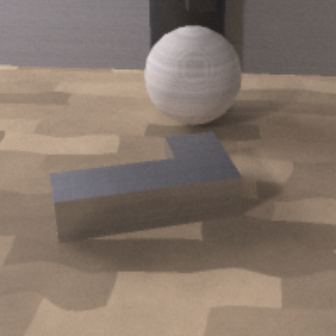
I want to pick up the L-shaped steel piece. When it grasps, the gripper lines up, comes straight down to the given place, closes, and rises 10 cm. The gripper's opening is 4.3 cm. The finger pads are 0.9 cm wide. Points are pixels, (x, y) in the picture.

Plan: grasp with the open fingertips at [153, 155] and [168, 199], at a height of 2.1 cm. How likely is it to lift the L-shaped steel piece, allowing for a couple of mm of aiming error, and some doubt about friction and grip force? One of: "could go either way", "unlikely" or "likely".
could go either way
